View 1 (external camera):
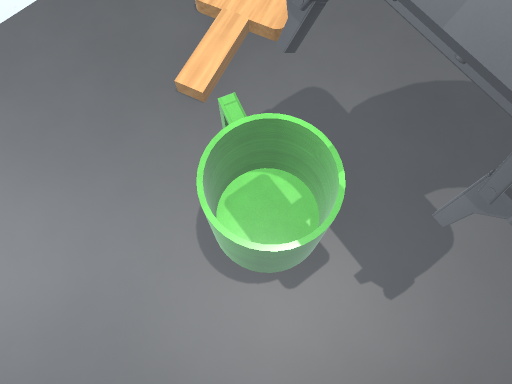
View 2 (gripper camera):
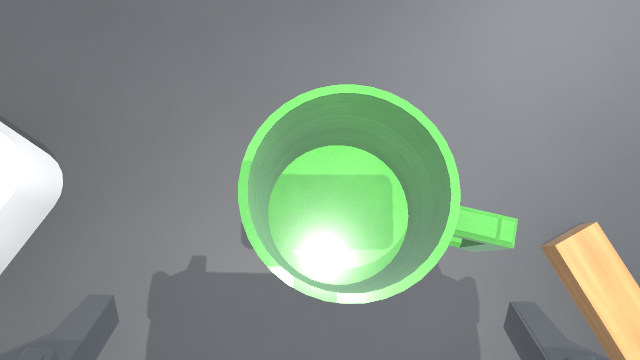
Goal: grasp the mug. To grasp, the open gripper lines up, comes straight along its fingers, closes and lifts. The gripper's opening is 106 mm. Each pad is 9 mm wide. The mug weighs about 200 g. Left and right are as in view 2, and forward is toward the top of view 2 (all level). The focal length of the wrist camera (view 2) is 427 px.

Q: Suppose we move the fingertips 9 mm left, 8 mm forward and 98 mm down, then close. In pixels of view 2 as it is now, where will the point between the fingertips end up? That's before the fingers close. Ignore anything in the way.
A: [295, 273]

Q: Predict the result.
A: A finger catches its edge, and pushes it aside.
